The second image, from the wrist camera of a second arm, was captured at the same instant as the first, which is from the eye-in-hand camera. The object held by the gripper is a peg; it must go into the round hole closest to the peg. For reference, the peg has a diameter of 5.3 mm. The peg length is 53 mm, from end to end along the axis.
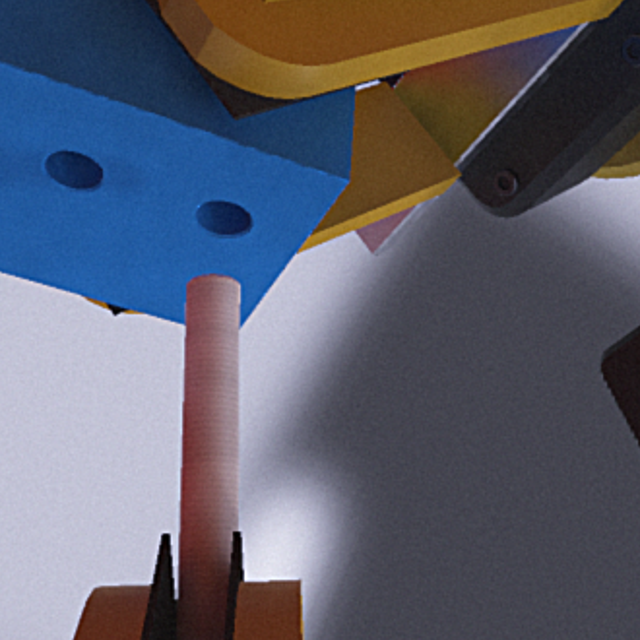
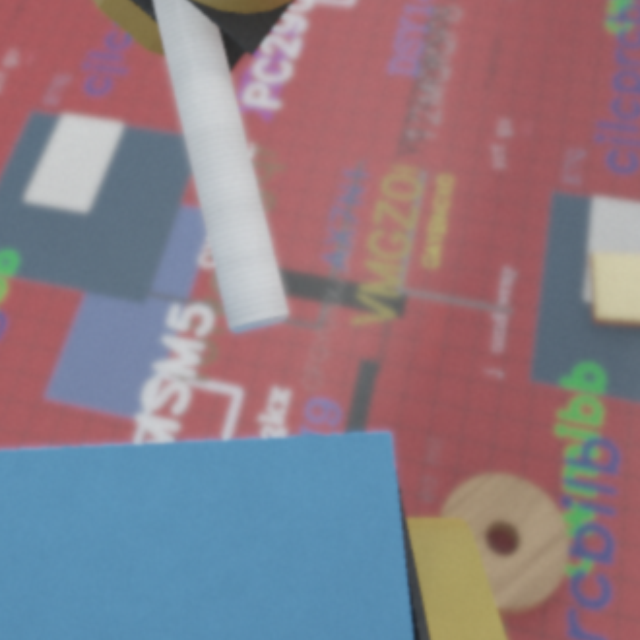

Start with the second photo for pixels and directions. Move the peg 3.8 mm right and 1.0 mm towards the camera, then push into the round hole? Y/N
No. That move goes the wrong way. Tilt the peg's back end 11° right and 12° away from the camera, pivoting on its tip. Move the peg 3.8 mm left and 1.0 mm towards the camera. Then push it straight in.
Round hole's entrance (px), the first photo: (222, 220)
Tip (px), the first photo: (213, 281)
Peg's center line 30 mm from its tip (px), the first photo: (207, 608)
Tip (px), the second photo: (260, 327)
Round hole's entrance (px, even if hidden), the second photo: (219, 457)
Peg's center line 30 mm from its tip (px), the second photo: (184, 10)
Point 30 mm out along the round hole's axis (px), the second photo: (209, 126)
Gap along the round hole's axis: 10.8 mm
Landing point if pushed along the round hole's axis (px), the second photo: (266, 456)
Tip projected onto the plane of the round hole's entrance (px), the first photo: (227, 197)
